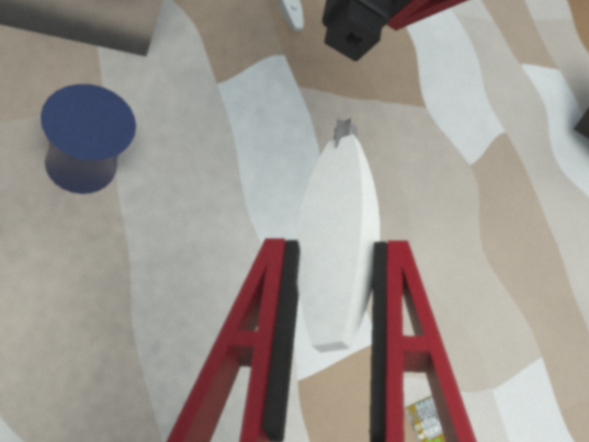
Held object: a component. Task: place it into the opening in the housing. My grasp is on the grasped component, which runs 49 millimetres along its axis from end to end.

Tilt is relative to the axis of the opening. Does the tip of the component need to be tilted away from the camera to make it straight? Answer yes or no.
no
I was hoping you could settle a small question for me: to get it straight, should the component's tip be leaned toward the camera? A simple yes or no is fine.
Yes
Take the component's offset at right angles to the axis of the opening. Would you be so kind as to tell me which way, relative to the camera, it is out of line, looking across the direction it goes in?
Away from the camera
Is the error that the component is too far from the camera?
Yes
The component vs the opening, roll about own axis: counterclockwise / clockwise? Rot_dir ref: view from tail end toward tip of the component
clockwise
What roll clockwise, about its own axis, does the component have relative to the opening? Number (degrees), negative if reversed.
28
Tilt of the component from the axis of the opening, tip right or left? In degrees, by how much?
left, 4 deg
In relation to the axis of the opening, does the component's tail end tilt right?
yes
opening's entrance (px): (351, 40)
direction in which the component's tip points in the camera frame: [0.05, -0.80, 0.59]
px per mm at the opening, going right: 4.4
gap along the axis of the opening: 22.5 mm
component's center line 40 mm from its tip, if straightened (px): (316, 304)
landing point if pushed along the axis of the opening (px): (357, 47)
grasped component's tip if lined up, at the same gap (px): (338, 118)
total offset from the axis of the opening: 2.2 mm
